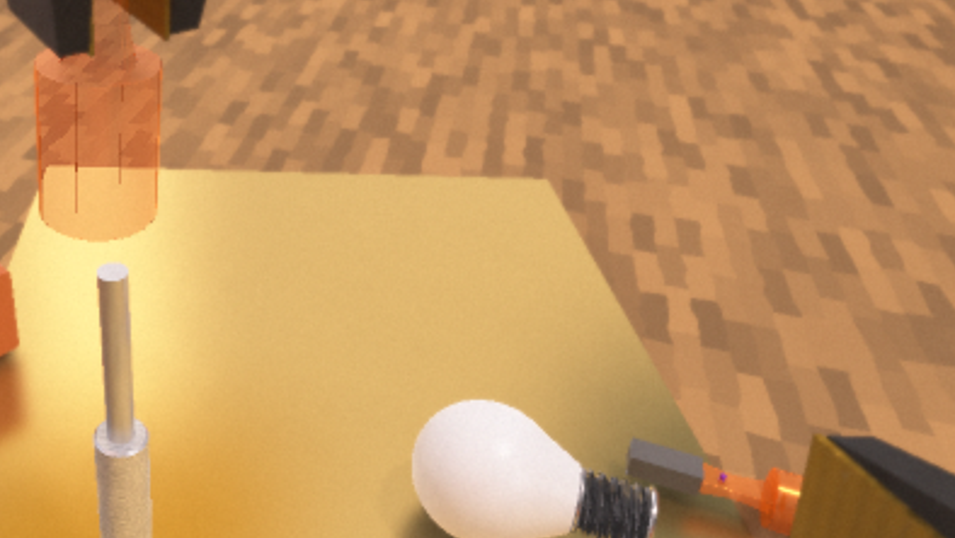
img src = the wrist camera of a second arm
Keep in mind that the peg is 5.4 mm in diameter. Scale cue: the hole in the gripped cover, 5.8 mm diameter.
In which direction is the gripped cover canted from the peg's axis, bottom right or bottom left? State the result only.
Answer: Left
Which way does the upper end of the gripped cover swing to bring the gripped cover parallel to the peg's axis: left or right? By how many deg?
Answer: Left, 3 degrees
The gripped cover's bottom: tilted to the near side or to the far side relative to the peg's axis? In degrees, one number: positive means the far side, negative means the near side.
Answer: -1
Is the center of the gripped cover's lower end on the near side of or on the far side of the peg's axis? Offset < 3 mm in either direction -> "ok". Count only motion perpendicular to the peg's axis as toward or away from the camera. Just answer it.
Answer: Near side
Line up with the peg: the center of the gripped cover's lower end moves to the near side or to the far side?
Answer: Far side
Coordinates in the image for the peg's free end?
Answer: (112, 271)
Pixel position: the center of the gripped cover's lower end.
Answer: (98, 210)
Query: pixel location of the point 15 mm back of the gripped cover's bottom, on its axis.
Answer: (98, 107)
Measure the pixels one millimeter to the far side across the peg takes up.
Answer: 3.5
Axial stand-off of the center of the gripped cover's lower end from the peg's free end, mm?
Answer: 26.0 mm
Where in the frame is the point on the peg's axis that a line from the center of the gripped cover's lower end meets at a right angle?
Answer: (105, 134)
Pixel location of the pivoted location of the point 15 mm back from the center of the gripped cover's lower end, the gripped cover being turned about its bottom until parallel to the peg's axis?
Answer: (92, 107)
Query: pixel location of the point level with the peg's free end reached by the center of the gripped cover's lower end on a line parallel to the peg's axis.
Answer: (107, 360)
